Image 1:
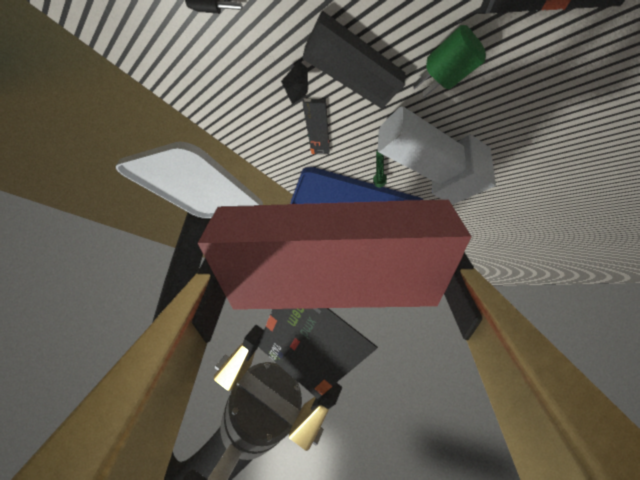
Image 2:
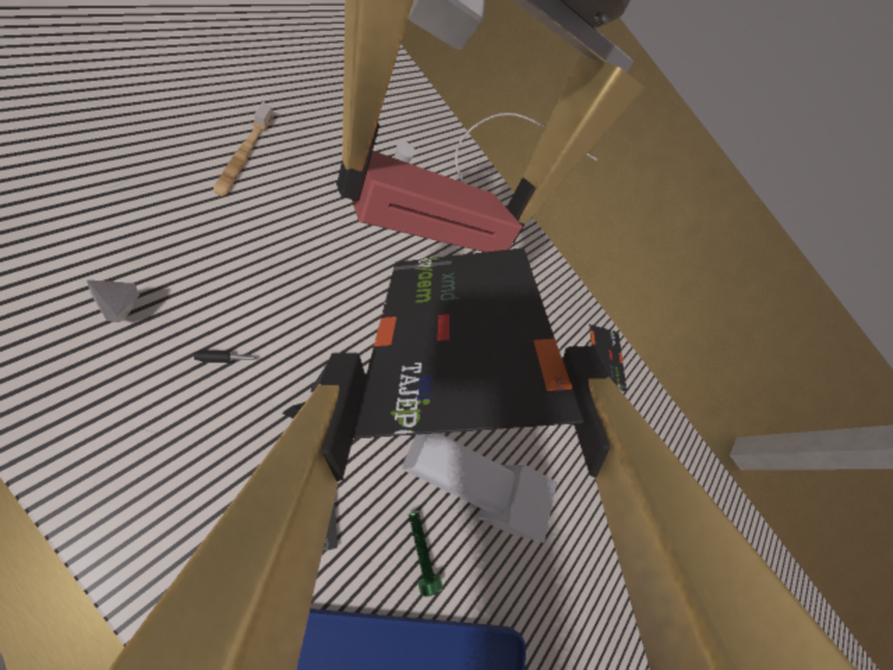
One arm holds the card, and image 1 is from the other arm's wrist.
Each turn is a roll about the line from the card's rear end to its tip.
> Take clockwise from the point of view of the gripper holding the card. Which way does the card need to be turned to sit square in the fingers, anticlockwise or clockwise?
clockwise
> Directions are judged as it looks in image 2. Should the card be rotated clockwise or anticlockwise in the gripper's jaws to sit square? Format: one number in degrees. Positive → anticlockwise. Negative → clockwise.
-5
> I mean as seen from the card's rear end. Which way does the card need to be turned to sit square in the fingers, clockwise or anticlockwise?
clockwise
